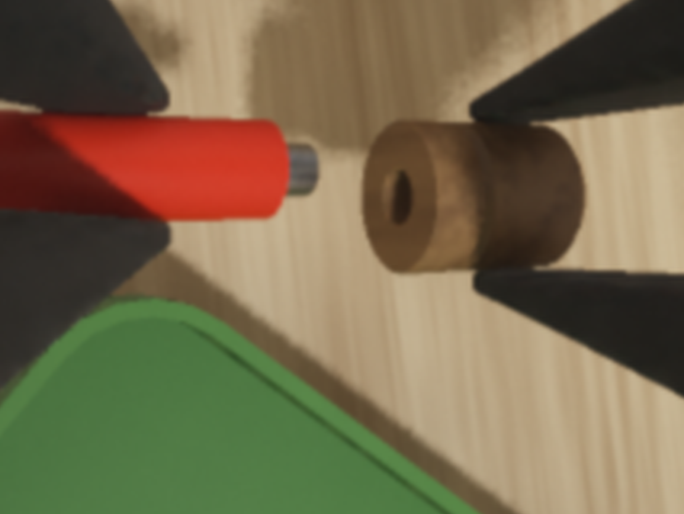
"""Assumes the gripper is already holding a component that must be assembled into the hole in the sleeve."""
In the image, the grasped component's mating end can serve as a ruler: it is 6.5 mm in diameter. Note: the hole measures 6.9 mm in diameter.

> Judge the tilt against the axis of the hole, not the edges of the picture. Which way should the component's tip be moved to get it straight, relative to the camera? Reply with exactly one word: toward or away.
toward
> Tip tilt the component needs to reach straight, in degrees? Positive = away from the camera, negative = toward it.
-2°
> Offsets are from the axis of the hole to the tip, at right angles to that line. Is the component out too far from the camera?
Yes
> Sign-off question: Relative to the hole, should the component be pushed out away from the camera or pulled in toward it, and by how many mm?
In toward the camera, 1.5 mm
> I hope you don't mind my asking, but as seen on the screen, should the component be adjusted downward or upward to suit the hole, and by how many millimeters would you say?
Downward, 3.4 mm
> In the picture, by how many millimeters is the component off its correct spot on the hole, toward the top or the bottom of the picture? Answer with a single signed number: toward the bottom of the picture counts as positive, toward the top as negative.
-3.4 mm
